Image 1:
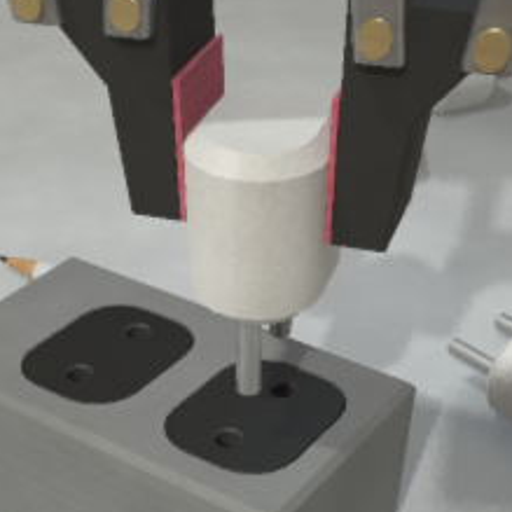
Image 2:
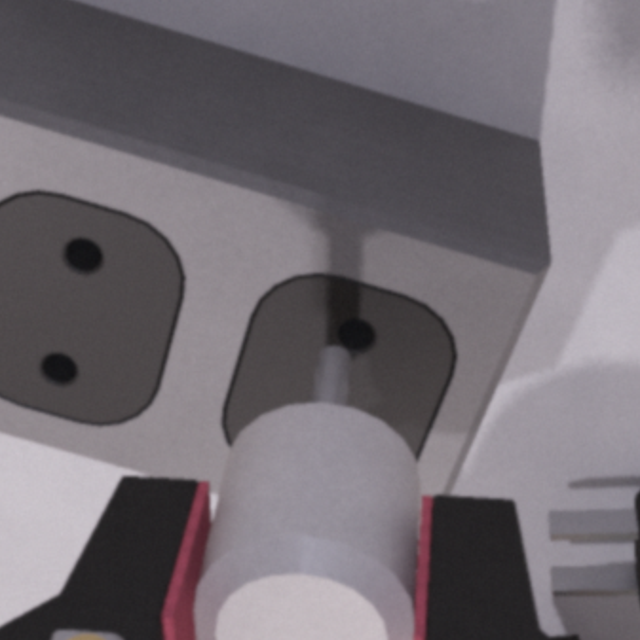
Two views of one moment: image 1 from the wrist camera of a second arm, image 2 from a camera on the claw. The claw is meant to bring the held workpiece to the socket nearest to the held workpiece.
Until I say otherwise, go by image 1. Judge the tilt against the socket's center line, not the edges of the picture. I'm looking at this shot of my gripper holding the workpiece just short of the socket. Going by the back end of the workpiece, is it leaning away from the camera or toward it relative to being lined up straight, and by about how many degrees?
Toward the camera, 2°

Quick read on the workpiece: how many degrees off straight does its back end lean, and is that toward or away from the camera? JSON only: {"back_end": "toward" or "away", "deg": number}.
{"back_end": "toward", "deg": 2}

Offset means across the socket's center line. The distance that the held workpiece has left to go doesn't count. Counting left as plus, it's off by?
-1.5 mm

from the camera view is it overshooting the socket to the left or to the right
to the right

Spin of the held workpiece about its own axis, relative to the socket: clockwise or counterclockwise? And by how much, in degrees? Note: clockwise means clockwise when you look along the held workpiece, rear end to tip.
Counterclockwise, 16 degrees

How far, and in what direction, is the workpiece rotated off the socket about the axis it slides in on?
16 degrees counterclockwise

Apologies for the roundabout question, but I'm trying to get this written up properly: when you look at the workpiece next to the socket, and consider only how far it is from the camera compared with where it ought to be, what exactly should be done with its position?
Move it closer to the camera

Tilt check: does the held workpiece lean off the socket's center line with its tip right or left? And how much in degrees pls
0 degrees
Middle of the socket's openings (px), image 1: [256, 412]
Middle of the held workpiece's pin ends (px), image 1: [264, 361]
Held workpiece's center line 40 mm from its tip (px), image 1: [269, 137]
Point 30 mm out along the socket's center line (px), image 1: [257, 264]
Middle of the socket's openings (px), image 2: [336, 391]
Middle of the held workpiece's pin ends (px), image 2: [334, 418]
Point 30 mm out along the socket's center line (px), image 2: [313, 533]
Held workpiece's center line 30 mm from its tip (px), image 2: [313, 580]
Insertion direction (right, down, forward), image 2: [0.11, -0.52, 0.84]
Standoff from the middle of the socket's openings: 10.0 mm
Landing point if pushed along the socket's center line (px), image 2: [341, 375]
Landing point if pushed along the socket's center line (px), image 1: [264, 405]
